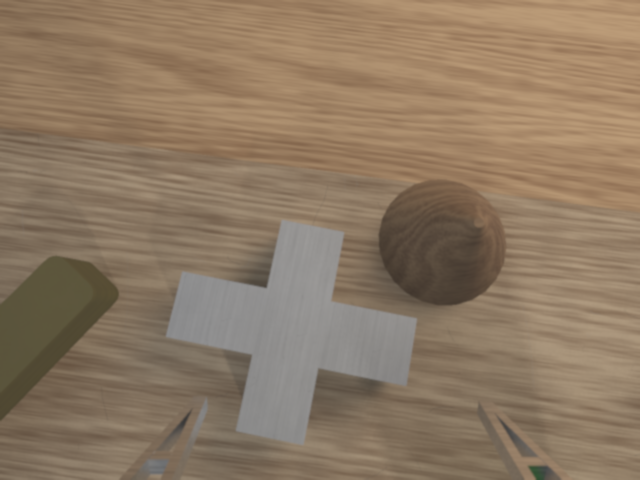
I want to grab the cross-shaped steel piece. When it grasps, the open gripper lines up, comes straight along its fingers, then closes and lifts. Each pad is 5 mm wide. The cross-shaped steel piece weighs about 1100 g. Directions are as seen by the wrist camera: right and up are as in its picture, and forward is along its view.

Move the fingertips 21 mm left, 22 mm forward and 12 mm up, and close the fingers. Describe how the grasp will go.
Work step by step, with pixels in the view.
Open fingertips: (171, 350) and (405, 354)
Their height above the table: 38 mm
Way in: clear.
Between the pads: nothing. They close 9 mm short of it.
Answer: The fingers miss it, and close on air.
